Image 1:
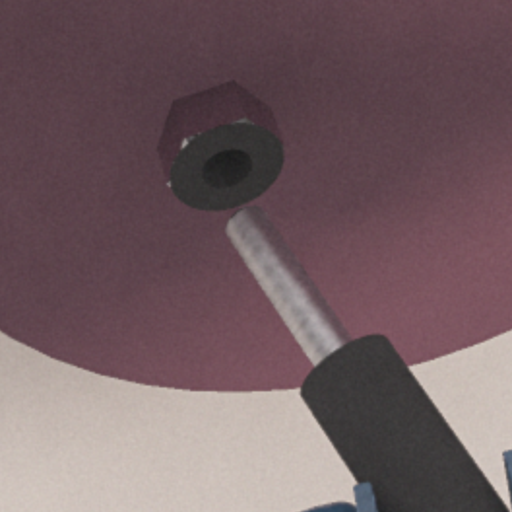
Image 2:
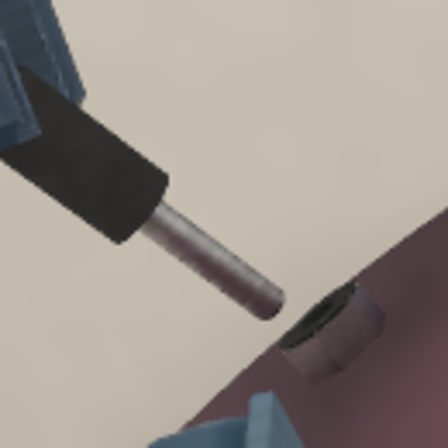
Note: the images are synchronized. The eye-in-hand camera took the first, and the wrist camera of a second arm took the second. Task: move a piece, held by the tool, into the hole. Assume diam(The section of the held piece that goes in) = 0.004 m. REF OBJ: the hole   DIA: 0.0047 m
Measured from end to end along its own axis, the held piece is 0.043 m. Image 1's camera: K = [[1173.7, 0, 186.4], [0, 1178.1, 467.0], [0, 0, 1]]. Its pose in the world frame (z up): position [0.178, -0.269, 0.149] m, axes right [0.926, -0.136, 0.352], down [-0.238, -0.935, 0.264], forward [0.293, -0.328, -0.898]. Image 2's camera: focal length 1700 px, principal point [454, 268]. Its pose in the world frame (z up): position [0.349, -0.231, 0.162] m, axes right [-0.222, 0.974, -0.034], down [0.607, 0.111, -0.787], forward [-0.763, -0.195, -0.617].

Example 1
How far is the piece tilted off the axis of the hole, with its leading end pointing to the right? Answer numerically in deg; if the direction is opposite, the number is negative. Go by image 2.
11.0
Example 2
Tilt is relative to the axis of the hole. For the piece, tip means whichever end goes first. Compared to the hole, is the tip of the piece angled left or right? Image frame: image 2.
Right.
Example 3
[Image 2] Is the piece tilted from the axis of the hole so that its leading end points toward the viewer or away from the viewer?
away
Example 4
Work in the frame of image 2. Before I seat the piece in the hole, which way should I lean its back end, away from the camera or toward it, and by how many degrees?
Away from the camera, by 11.3 degrees.
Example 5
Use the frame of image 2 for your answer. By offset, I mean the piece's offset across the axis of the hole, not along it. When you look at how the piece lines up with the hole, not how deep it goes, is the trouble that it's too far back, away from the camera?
Yes
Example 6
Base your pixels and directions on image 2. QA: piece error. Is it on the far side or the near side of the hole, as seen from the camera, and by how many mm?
Far side, 1 mm
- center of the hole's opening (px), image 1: [226, 168]
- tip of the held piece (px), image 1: [241, 217]
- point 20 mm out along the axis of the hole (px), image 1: [284, 346]
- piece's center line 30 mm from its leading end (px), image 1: [422, 482]
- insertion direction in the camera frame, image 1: [-0.22, -0.84, 0.49]
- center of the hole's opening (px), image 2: [318, 314]
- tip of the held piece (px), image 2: [276, 308]
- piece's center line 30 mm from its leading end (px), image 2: [44, 137]
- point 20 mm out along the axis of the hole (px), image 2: [191, 171]
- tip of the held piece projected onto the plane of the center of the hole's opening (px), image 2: [296, 331]
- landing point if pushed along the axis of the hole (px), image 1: [233, 191]
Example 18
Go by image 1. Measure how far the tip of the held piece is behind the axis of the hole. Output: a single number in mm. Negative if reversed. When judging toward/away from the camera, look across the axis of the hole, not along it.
3
